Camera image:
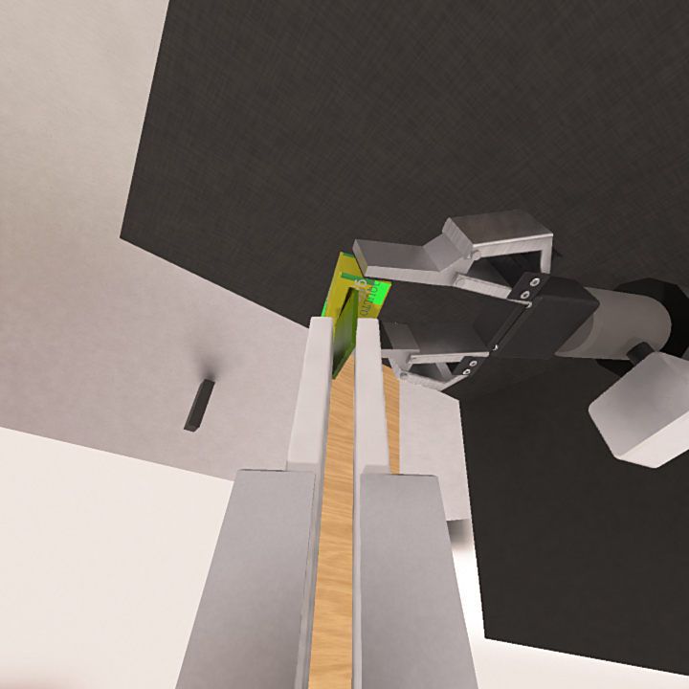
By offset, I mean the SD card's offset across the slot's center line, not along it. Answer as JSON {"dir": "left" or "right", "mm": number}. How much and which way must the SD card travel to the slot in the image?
{"dir": "left", "mm": 0.7}

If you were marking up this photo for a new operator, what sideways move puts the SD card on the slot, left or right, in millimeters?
Left, 0.7 mm

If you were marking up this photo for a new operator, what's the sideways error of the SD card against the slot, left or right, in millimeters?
Right, 0.7 mm

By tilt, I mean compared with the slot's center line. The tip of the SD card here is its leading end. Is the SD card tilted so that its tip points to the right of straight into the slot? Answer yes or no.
yes

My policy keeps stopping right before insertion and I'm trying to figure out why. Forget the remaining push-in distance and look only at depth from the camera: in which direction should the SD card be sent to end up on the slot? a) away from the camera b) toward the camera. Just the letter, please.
a

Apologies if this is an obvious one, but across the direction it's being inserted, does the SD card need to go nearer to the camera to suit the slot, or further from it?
further

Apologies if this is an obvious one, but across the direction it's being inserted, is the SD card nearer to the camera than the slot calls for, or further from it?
nearer

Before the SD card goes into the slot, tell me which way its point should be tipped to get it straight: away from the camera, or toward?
Away

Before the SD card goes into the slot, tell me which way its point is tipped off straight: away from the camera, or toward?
Toward

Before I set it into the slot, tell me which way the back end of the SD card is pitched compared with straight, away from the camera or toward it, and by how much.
Away from the camera by 5.2°

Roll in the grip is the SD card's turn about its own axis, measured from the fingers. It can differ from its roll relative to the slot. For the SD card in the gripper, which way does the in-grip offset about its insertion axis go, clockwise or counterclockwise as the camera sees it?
clockwise

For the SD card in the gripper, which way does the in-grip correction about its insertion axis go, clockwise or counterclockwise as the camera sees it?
counterclockwise

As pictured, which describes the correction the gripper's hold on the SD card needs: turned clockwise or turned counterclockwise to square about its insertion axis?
It needs to be turned counterclockwise.

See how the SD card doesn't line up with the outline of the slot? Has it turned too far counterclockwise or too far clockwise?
clockwise

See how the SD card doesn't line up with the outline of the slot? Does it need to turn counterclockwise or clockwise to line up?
counterclockwise

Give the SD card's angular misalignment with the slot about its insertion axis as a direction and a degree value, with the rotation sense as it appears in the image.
clockwise 5.3 deg
